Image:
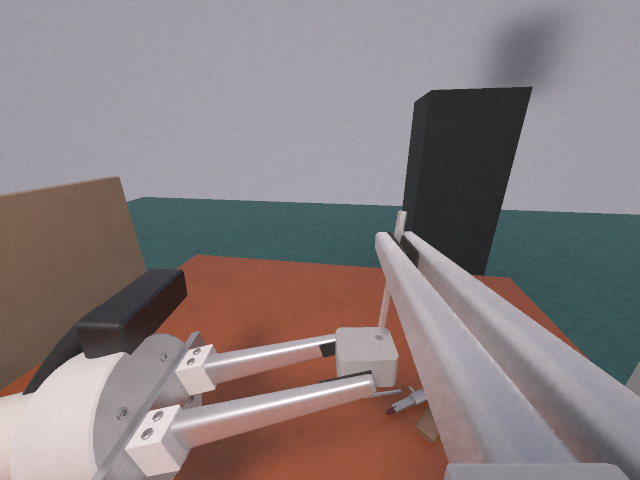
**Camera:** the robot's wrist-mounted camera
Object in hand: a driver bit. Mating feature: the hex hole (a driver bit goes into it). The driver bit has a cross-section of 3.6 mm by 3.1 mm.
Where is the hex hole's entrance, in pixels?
[379, 336]

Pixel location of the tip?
[381, 326]

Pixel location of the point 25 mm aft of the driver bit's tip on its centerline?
[390, 279]

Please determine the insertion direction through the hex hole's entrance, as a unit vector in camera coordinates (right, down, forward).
[0.02, 0.94, 0.34]

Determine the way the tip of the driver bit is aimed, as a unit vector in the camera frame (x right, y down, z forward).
[-0.08, 0.94, 0.32]

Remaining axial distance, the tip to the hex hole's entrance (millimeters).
8.3 mm

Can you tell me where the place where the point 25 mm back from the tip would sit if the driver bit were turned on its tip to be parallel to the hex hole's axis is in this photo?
[385, 279]

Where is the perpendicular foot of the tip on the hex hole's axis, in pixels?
[380, 322]

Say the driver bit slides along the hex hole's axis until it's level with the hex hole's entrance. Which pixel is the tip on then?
[380, 340]

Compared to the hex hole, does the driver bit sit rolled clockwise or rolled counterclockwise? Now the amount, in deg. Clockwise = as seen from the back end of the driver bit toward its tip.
Can't tell exactly from this view: somewhere between 21° clockwise and 28° counterclockwise. I'd look again from closer, or from another side.

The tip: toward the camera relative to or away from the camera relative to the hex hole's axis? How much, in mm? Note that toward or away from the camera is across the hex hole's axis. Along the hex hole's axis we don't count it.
2.5 mm toward

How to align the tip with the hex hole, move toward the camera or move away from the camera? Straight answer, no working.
Away

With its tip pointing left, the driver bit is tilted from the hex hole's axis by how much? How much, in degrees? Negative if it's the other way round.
+5

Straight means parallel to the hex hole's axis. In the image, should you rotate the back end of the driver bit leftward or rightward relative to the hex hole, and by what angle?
Leftward, 5°

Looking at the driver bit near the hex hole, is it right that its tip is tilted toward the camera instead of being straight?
Yes

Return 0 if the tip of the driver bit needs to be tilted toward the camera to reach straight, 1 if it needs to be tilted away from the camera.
1

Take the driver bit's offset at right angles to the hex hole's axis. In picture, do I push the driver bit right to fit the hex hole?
No

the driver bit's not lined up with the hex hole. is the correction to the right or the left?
to the left

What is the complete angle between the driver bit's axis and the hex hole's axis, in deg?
5
